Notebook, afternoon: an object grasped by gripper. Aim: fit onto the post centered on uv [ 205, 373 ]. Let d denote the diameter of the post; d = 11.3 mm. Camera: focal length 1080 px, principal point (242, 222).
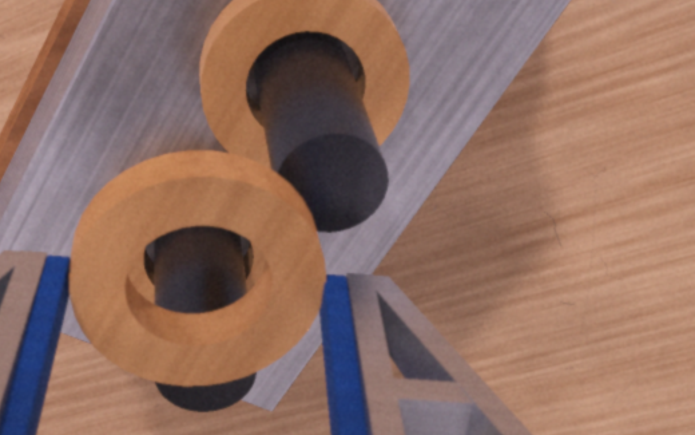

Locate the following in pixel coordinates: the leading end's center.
(195, 257)
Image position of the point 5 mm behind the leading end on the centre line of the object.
(199, 286)
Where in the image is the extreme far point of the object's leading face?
(201, 352)
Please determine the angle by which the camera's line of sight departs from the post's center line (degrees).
40°
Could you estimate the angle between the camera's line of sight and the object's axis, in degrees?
34°
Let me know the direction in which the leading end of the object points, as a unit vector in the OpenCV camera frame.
[-0.10, -0.54, 0.84]
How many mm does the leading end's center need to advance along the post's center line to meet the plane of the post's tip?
2.8 mm
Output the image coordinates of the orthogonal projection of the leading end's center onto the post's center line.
(206, 390)
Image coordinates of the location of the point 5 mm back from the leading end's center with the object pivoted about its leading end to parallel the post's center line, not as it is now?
(197, 286)
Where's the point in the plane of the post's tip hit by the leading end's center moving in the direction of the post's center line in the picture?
(195, 241)
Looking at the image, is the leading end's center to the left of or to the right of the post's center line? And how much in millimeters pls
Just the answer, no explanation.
Left, 0.3 mm
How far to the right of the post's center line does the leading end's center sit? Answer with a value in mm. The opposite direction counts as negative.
-0.3
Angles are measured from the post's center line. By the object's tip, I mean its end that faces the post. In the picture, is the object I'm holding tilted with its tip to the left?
Yes
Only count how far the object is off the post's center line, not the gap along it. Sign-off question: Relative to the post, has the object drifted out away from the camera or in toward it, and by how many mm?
In toward the camera, 17.2 mm
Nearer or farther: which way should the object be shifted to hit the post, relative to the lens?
Farther
